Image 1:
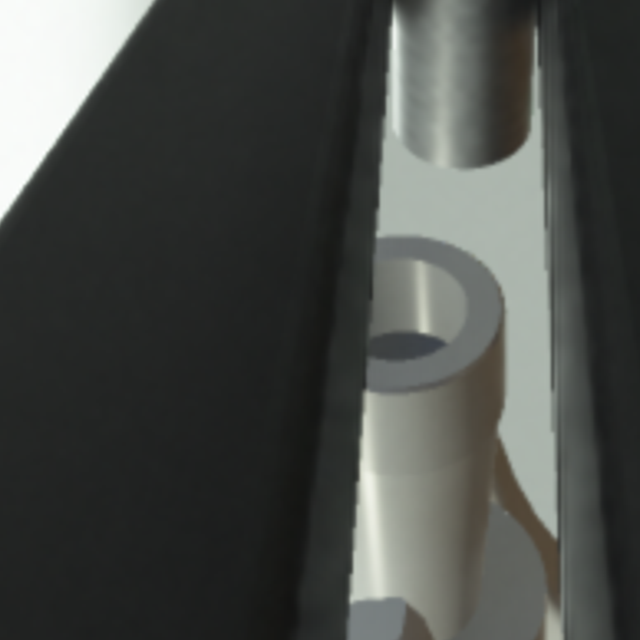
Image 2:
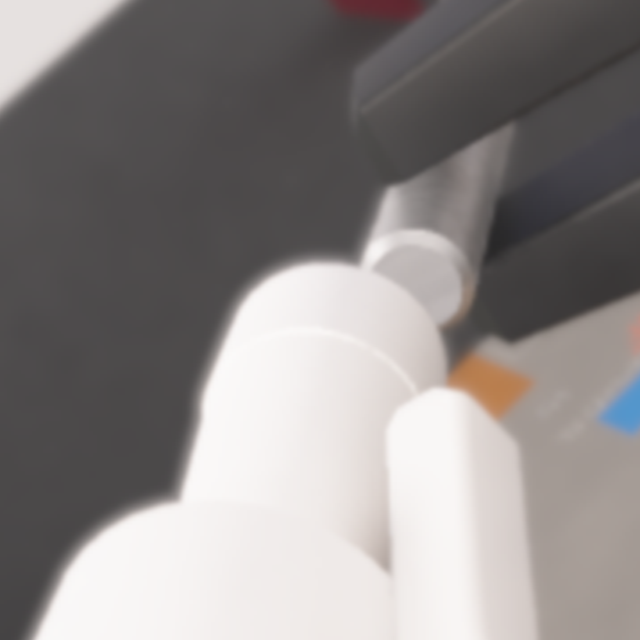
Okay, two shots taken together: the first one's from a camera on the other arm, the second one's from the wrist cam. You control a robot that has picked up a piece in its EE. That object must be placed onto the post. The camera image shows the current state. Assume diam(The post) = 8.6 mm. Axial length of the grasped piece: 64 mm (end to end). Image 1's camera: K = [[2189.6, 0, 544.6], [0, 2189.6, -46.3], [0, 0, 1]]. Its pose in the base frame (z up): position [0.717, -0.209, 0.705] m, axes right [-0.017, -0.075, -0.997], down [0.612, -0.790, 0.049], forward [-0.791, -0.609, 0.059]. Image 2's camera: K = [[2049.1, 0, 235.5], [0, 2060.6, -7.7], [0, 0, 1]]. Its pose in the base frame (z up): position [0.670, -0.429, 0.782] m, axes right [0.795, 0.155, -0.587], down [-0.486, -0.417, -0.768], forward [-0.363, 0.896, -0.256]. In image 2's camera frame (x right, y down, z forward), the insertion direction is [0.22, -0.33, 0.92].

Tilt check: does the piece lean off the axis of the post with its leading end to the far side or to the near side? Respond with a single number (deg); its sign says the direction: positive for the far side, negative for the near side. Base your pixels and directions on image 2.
-1

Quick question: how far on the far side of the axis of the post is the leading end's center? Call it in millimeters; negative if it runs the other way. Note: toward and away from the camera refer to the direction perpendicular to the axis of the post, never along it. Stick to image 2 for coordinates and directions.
-2.3
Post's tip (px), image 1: (462, 131)
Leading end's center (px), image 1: (399, 308)
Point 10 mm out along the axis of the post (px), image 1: (461, 244)
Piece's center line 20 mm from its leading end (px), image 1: (407, 497)
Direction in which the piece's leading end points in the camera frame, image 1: [0.01, -0.79, -0.62]
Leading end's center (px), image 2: (338, 359)
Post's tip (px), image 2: (415, 287)
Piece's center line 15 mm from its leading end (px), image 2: (297, 490)
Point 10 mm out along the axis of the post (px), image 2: (395, 354)
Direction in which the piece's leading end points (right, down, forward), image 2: [0.21, -0.35, 0.91]
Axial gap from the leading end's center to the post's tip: 16.8 mm
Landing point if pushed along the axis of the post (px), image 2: (378, 245)
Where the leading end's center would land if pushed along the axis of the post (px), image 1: (397, 123)

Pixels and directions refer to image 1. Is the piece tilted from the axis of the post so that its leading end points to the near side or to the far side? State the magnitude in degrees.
0 deg

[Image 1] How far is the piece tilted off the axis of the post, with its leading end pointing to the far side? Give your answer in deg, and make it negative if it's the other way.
0

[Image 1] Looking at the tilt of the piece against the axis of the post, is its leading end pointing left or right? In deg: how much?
1 deg left

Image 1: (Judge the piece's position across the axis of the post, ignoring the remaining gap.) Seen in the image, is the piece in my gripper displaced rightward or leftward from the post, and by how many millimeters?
Leftward, 4.1 mm
